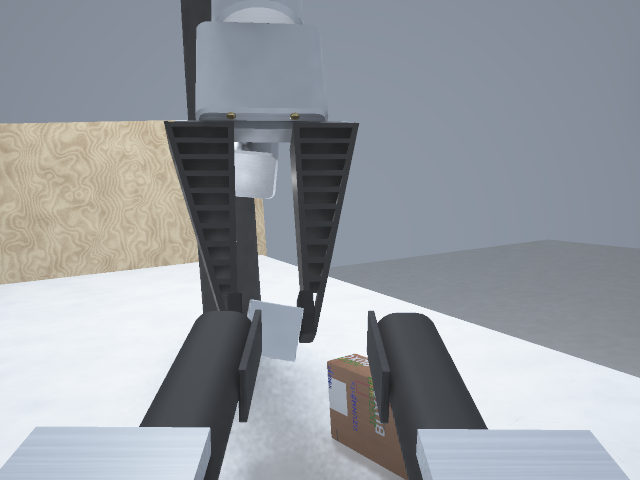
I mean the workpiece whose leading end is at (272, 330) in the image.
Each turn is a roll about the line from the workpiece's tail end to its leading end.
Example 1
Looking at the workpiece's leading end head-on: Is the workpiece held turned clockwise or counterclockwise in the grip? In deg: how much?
clockwise, 11.6°
